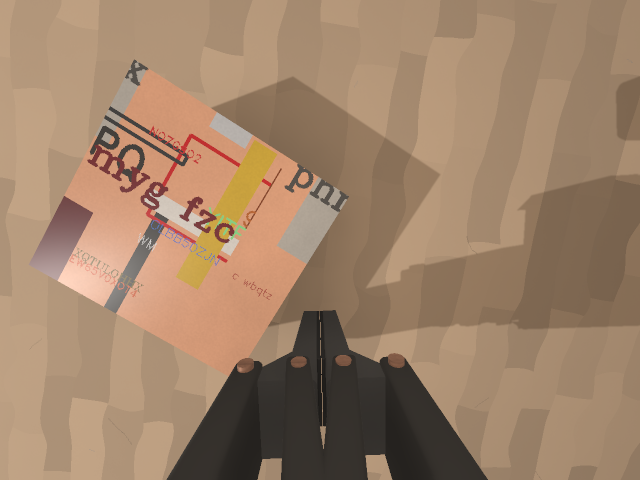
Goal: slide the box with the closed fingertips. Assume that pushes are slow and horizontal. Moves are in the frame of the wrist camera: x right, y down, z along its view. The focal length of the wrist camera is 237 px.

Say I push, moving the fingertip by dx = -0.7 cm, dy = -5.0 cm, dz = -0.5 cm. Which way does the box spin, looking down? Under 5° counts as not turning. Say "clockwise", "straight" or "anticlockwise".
anticlockwise

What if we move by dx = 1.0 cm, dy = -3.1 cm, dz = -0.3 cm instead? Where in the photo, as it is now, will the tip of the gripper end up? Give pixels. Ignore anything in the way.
(342, 270)

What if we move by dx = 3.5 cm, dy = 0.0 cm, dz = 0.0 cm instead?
(394, 334)
